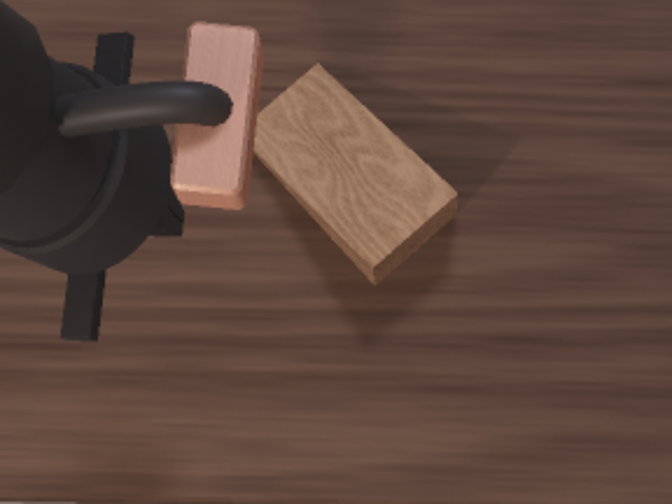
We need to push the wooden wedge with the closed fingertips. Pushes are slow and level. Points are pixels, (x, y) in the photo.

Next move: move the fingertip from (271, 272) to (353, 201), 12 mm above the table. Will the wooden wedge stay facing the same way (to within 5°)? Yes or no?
Yes
